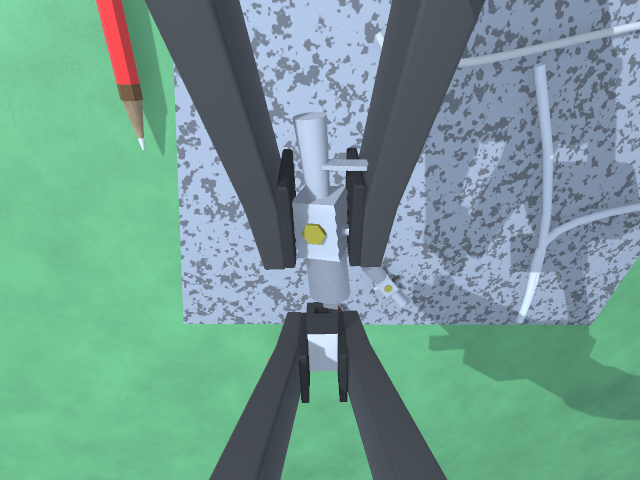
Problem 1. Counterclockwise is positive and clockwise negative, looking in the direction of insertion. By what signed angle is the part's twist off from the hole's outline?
-20°

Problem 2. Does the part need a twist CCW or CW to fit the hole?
It needs a 20° twist CCW.

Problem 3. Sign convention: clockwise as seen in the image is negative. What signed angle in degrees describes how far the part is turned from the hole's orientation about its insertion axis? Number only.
-20

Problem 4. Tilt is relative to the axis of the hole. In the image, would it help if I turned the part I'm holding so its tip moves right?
No

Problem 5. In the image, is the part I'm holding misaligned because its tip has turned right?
Yes

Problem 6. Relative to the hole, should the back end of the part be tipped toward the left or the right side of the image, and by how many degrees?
Toward the right side, 5 degrees

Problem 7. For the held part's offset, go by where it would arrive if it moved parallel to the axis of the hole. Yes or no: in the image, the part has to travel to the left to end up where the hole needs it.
Yes

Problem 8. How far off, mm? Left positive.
-3 mm

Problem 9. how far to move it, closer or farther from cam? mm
farther, 2 mm

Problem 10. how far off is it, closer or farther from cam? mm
closer, 2 mm
